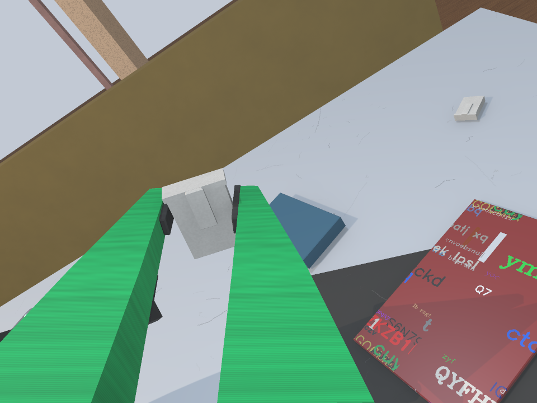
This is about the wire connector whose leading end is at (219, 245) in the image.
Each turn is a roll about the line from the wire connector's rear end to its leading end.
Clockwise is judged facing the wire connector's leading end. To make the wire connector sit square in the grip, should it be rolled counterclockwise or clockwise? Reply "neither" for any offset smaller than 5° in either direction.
Counterclockwise

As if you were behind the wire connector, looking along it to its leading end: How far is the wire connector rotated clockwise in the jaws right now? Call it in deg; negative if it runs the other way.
-11.9
